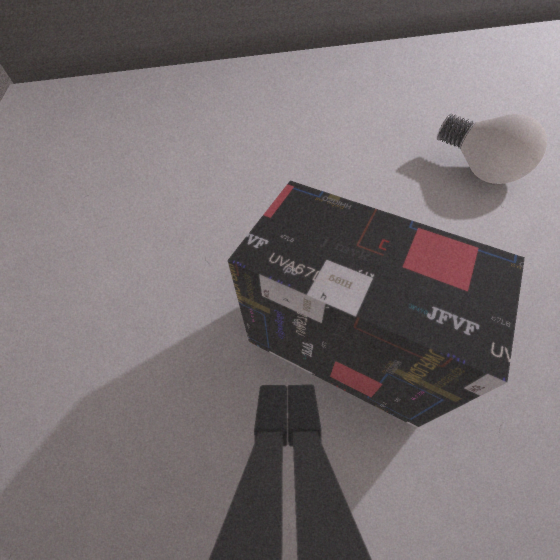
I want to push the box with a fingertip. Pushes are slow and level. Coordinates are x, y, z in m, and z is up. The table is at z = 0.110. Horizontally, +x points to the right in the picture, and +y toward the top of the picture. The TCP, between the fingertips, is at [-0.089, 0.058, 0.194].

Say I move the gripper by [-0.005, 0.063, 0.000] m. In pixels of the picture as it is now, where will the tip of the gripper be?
[274, 261]

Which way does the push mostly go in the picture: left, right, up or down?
up

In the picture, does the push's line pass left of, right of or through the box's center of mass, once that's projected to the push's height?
Left of it

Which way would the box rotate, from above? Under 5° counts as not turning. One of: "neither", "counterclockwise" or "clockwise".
clockwise
